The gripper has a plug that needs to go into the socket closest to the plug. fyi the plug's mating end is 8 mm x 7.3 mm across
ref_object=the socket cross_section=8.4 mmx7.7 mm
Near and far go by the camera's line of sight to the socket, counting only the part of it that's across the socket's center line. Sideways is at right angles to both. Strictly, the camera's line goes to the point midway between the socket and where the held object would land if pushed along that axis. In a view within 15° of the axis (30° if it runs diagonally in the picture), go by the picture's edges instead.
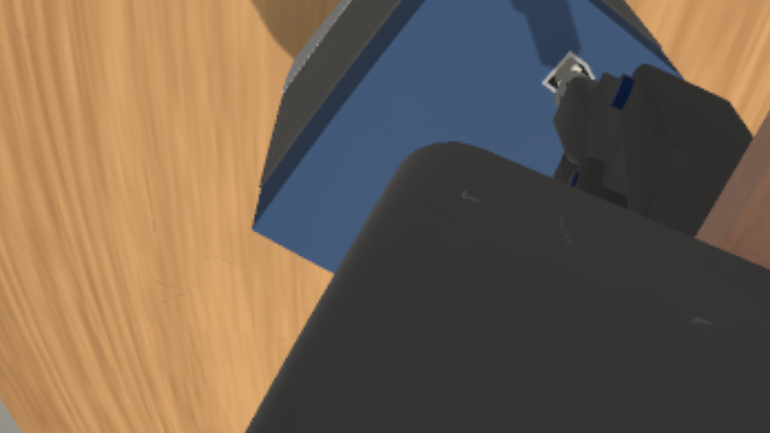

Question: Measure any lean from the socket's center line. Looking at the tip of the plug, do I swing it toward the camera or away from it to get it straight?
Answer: Toward
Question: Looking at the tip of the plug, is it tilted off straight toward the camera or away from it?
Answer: Away
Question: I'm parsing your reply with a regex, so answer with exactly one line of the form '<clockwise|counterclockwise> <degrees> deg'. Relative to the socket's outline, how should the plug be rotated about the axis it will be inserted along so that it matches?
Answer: clockwise 18 deg
